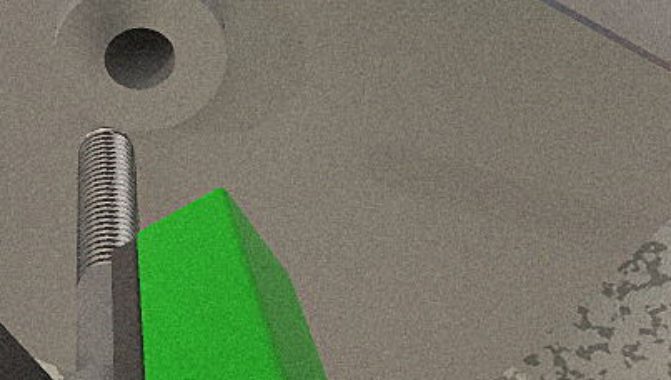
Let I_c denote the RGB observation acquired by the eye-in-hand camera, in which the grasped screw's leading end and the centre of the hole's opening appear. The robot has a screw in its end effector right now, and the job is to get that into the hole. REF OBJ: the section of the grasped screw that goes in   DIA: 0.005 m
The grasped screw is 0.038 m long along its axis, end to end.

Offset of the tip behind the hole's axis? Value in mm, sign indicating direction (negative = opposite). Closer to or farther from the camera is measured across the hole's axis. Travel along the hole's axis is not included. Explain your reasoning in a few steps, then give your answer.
Tip at (106, 150), hole at (139, 59)
Gap along the axis ≈ 8.9 mm
Pushed straight in, it lands at (107, 94)
Its miss has a component of 34.5 px away from the viewer
Scale that way ≈ 9.35 px/mm
Offset = 34.5 / 9.35 = 3.7 mm
=> 3.7
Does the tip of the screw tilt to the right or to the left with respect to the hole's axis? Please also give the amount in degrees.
1° left
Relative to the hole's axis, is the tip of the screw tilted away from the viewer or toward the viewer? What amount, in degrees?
5° away
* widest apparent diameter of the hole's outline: 71 px
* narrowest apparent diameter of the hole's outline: 61 px
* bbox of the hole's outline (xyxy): [104, 27, 175, 89]
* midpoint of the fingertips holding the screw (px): (89, 325)
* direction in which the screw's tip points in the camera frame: [0.00, -0.59, 0.81]
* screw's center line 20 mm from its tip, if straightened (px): (104, 305)
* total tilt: 5°
